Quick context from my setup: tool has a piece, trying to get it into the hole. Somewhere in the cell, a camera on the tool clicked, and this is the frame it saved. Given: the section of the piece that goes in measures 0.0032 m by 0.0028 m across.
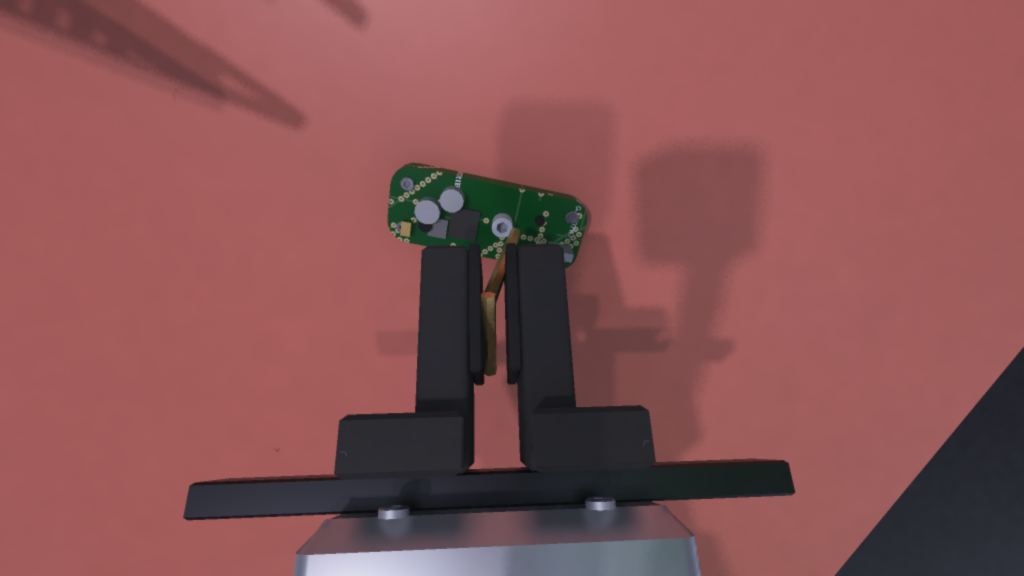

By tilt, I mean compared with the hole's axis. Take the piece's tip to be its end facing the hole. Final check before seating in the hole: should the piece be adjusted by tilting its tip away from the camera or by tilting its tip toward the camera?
It should be adjusted by tilting its tip 3° toward the camera.

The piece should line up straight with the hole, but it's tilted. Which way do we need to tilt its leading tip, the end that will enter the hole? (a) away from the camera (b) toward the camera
b

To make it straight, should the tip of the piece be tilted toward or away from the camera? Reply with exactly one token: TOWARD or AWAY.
TOWARD

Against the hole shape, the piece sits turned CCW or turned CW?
CCW

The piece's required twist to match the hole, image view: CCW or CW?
CW

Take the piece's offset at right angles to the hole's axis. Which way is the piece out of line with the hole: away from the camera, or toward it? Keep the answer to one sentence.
It is out of line toward the camera.

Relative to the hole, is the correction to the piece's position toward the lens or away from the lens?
Away from the lens

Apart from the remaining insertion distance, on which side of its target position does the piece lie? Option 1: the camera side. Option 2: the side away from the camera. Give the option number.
1

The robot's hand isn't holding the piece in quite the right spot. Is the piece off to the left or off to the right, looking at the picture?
It's off to the right.

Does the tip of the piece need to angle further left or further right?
Further left

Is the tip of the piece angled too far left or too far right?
Too far right
